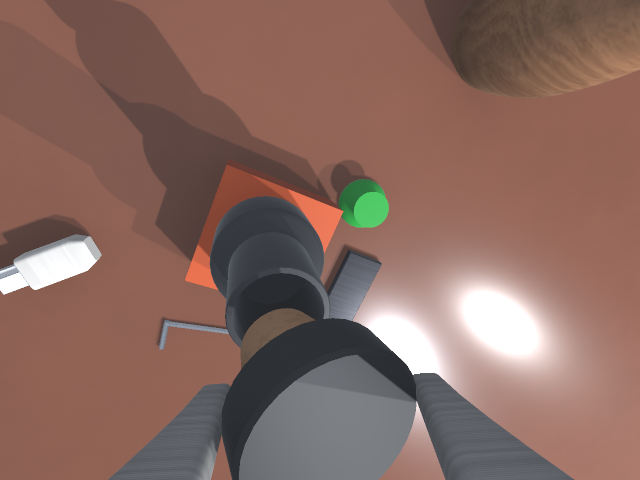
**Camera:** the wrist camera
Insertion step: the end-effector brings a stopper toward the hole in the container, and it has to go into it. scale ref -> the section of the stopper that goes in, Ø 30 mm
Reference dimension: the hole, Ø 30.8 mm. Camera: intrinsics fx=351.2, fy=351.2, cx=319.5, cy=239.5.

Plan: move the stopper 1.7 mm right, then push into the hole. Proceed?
Not yet. Tilt the stopper's tail end 13 degrees left, pivoting on its leading end. Then make that move, and guide it straight in.
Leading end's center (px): (279, 343)
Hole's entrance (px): (279, 315)
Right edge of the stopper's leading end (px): (314, 330)
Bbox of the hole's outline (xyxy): [232, 273, 324, 353]
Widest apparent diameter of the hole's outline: 93 px
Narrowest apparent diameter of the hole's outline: 79 px
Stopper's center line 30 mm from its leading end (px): (323, 417)
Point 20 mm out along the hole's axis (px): (287, 352)
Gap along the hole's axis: 15.5 mm
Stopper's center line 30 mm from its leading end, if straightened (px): (294, 426)
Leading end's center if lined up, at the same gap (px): (285, 342)
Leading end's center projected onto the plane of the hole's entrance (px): (274, 316)
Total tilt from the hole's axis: 13 degrees
